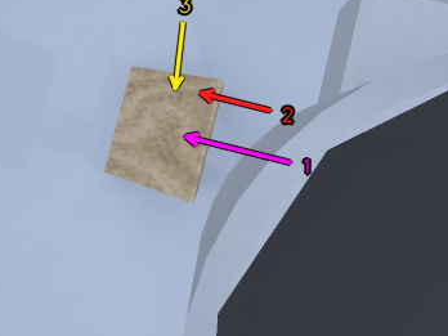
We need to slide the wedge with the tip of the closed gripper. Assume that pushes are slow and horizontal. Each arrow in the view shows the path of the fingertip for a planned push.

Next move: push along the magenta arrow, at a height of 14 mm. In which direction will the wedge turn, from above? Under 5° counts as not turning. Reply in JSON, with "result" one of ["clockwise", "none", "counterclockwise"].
{"result": "none"}

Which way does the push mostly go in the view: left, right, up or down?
left
